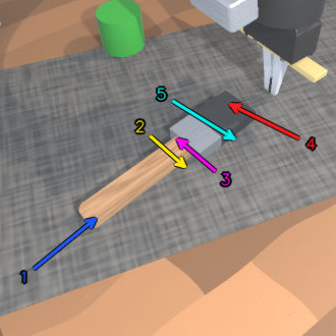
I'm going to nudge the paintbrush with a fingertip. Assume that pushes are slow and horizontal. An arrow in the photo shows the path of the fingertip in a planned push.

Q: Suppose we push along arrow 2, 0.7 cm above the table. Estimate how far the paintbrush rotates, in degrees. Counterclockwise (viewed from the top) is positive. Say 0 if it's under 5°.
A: 24
